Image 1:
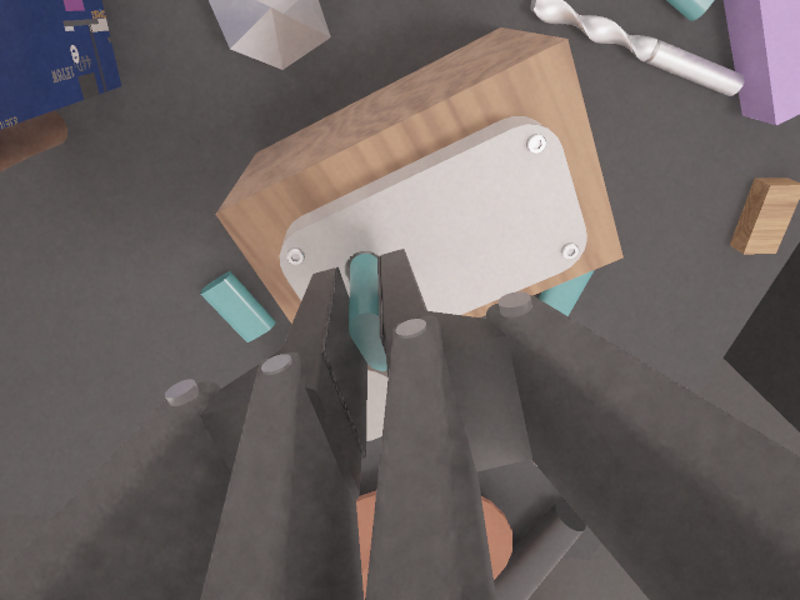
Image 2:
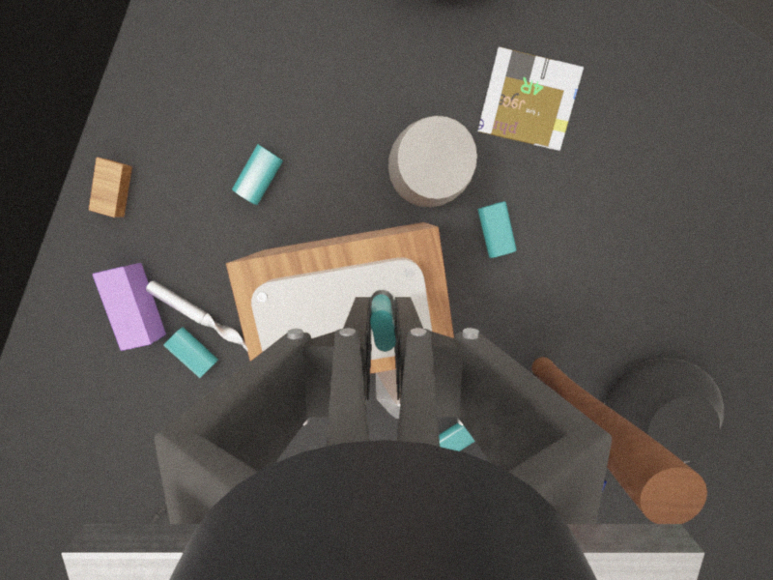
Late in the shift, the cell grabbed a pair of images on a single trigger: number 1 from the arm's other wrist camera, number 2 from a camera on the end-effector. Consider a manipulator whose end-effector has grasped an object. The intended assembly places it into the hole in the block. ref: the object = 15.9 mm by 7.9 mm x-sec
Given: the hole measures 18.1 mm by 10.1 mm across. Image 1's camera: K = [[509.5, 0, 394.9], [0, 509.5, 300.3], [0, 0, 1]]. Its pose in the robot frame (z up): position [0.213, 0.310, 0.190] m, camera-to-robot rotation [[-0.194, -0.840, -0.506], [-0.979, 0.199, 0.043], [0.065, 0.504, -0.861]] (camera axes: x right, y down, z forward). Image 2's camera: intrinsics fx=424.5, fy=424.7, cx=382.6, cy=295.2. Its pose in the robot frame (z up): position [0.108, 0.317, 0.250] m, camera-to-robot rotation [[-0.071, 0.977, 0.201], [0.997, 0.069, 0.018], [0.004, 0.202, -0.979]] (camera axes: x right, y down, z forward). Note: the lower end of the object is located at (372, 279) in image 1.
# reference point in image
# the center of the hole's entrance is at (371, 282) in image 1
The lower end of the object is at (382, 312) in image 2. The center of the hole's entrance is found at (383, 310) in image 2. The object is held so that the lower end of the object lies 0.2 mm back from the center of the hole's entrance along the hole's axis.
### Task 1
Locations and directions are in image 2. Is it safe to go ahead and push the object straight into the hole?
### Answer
Yes. It's lined up and straight, so slide it straight in.
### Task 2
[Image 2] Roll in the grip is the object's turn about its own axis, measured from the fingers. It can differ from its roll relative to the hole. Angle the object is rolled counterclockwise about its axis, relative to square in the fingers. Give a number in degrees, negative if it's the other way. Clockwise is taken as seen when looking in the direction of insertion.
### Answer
10
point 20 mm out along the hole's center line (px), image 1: (374, 323)
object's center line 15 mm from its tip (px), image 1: (374, 309)
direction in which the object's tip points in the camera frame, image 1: [-0.06, -0.51, 0.86]
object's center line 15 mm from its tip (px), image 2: (383, 321)
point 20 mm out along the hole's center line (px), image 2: (383, 322)
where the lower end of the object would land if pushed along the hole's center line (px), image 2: (382, 312)
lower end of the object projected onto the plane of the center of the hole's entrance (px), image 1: (372, 279)
